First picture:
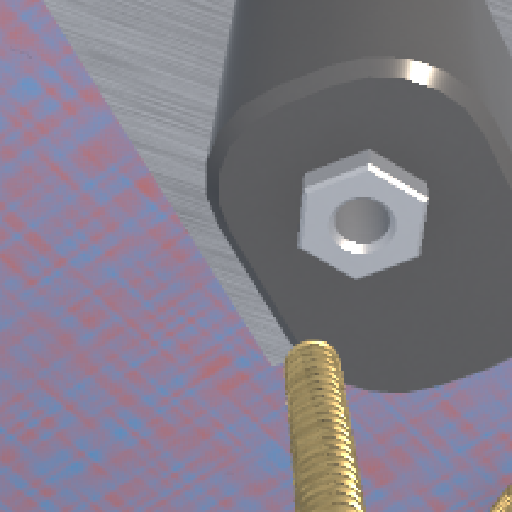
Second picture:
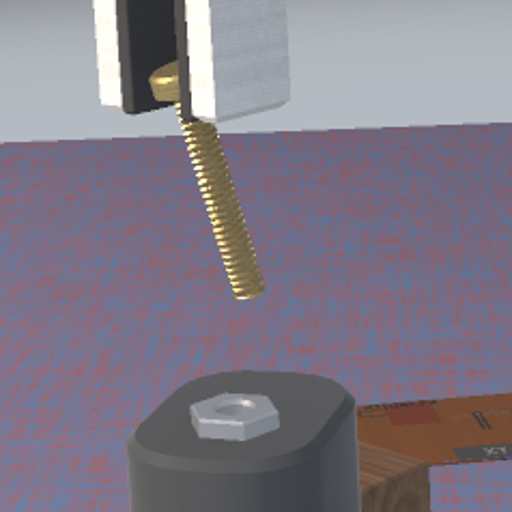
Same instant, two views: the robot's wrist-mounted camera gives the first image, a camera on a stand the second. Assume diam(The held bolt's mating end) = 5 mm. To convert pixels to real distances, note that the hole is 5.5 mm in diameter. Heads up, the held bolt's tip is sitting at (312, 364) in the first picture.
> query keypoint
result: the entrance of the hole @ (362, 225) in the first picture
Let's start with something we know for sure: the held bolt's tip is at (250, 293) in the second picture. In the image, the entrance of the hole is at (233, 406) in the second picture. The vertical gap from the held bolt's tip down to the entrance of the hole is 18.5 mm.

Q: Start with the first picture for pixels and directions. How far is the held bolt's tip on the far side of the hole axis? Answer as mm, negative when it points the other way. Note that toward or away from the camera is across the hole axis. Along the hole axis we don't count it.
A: 0.4
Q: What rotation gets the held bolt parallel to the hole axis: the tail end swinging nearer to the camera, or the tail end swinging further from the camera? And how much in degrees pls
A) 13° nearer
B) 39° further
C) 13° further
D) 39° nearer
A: C
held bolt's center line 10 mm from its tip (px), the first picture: (320, 432)
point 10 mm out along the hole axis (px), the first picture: (363, 294)
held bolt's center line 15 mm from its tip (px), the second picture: (221, 201)
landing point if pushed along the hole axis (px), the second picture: (257, 412)
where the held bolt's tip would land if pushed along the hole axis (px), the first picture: (317, 228)
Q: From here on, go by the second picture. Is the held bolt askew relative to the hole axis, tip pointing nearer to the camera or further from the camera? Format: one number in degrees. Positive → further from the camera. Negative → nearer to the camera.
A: 6
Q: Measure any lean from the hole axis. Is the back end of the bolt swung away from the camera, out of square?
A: No
